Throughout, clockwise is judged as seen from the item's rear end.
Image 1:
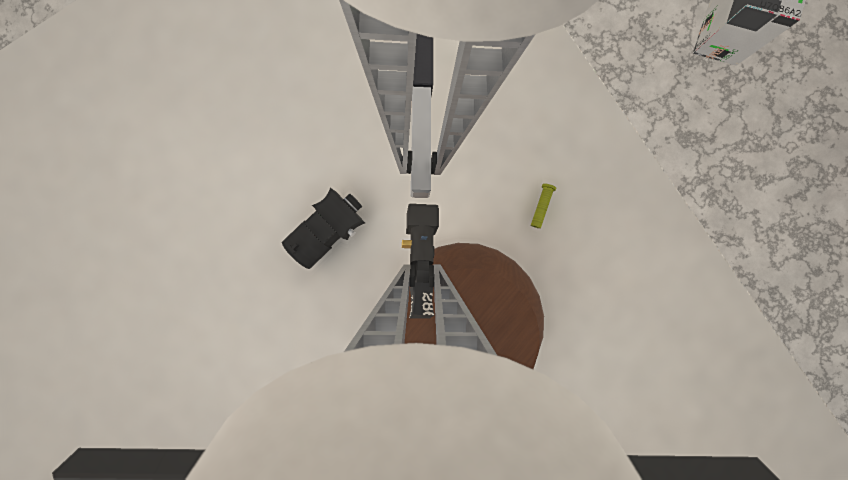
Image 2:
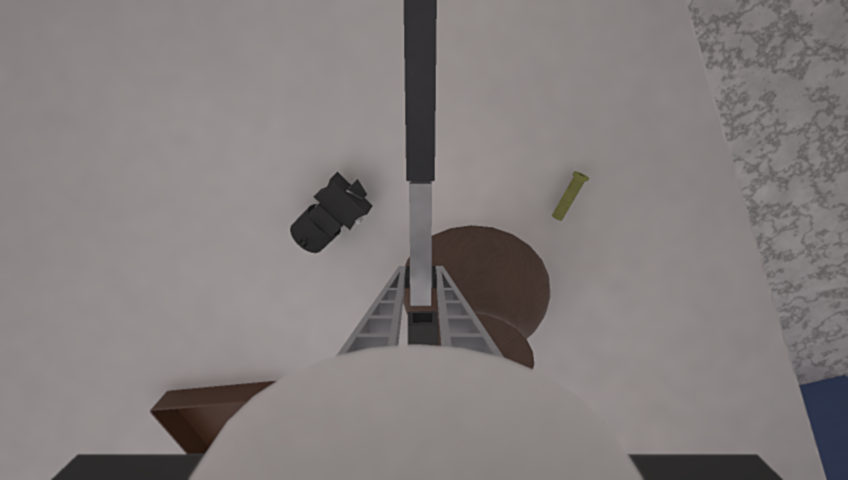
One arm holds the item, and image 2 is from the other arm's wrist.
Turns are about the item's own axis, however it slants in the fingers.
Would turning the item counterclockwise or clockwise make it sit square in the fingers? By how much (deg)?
6° counterclockwise
